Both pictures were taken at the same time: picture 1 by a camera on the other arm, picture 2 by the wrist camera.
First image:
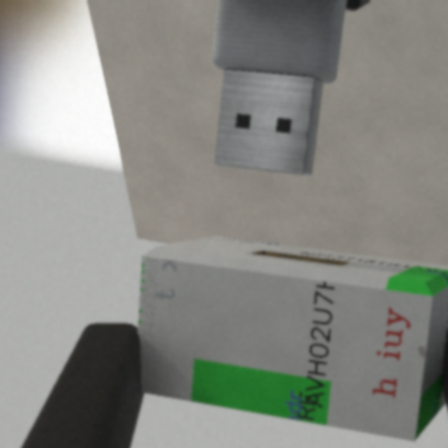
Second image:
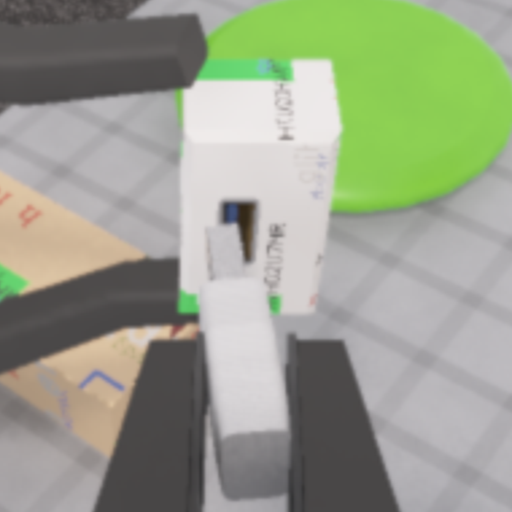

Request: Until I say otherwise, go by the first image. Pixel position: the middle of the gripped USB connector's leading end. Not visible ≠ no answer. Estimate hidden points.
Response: (263,171)

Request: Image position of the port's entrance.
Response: (301,258)

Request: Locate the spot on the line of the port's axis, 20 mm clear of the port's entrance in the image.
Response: (315,100)

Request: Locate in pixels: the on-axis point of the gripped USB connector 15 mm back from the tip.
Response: (277,50)

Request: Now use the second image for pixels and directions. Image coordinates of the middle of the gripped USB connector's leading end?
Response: (221,254)

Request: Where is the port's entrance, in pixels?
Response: (237,232)

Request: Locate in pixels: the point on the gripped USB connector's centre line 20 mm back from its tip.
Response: (238,357)

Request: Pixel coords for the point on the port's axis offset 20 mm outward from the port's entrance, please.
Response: (241,326)

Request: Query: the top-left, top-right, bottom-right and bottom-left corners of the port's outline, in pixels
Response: (222,201), (255,201), (250,261), (219,261)

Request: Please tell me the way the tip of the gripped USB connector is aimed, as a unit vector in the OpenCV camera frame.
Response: [-0.06, -0.71, 0.70]

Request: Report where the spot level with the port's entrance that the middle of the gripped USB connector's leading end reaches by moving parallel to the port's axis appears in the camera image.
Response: (220,206)

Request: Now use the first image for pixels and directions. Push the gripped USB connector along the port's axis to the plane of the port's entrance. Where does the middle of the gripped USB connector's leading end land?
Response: (255,255)

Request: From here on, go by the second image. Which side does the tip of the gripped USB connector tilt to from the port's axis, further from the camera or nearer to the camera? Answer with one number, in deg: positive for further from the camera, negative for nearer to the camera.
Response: -0.5

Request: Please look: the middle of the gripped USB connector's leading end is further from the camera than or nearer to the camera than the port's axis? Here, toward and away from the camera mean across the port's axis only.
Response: nearer

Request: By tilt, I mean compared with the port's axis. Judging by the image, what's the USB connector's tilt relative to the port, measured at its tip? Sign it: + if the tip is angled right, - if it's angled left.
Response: -5.1°

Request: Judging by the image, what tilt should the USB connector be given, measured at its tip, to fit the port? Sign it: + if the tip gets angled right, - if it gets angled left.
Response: 5.1°

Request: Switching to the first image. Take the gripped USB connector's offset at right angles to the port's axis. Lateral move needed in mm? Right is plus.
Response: 5.9 mm

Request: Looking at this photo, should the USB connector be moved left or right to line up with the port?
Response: It should be moved right.
